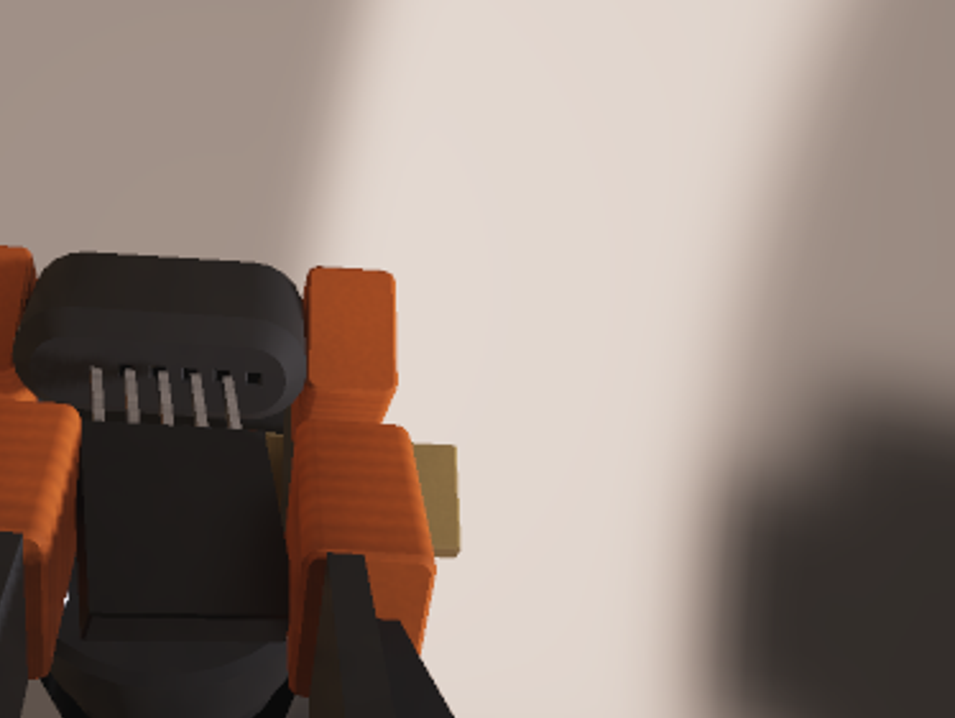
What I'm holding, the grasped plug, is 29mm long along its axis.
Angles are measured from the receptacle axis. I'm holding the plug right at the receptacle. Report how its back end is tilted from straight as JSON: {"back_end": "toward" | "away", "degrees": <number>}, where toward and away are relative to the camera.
{"back_end": "away", "degrees": 16}
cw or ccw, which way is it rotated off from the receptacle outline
cw
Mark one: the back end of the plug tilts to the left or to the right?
right
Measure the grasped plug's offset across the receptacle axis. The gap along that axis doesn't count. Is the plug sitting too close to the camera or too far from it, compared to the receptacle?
Too close
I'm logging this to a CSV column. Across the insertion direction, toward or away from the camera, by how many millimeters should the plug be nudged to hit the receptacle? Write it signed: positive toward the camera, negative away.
-2.5
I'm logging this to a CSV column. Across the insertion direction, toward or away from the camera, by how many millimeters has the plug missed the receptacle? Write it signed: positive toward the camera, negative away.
2.5
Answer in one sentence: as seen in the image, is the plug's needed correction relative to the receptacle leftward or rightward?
Its needed correction is rightward.
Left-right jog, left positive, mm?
-2.9 mm
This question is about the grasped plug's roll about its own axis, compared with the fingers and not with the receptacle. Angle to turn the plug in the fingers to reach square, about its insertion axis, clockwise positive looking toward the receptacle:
-12°
